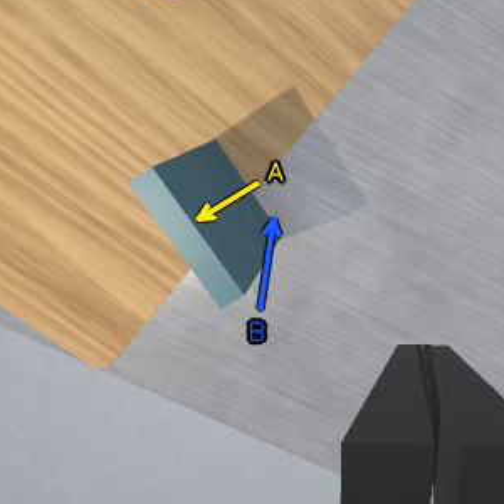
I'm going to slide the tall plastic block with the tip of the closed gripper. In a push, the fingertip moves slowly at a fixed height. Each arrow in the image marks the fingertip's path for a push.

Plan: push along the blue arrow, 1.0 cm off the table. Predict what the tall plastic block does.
It slides, and turns counterclockwise by about 35° (seen from above).
